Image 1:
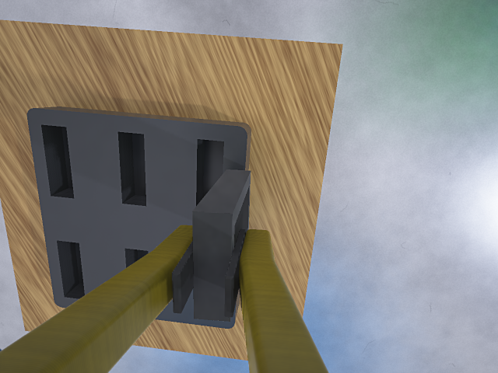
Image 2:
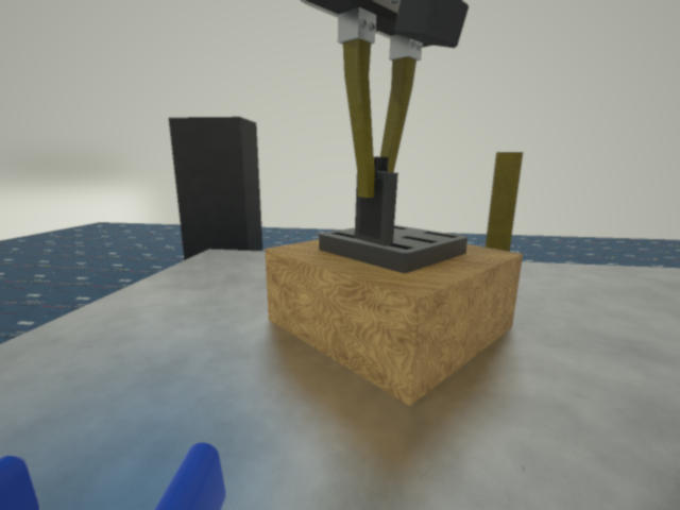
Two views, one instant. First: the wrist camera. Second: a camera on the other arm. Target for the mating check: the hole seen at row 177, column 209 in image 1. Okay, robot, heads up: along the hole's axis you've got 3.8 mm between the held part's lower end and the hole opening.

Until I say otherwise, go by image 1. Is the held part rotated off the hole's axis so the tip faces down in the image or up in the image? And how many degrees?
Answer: Down, 2 deg

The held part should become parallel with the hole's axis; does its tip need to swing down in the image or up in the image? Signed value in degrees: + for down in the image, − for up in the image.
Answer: -2

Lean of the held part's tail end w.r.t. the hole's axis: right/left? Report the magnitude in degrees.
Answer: Right, 1 deg

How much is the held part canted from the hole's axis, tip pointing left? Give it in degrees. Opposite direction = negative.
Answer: 1

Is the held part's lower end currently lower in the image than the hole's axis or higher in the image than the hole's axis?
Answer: Lower

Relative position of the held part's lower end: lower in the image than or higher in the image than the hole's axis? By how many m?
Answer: Lower, 0.0121 m

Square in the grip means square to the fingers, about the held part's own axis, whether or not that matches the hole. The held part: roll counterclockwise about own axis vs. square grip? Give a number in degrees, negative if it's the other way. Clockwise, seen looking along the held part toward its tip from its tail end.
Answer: 0

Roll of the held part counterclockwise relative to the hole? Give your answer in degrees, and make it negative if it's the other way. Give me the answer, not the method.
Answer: 2

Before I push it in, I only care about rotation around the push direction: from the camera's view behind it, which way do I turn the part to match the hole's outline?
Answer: Clockwise
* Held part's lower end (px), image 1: (237, 205)
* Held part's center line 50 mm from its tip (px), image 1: (217, 256)
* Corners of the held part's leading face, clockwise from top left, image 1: (226, 169), (250, 170), (248, 240), (225, 238)
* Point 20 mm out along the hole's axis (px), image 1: (197, 190)
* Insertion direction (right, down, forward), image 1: [0.09, -0.30, 0.95]
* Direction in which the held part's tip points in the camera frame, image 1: [0.06, -0.26, 0.96]
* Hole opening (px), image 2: (393, 245)
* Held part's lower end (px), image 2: (373, 241)
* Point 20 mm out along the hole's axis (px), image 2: (395, 222)
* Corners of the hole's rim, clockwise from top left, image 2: (373, 242), (382, 240), (415, 247), (406, 249)
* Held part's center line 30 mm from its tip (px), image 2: (375, 206)
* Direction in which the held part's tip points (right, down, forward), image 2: [-0.02, 0.96, 0.29]
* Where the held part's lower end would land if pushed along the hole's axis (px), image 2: (373, 245)
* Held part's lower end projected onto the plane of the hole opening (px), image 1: (239, 203)
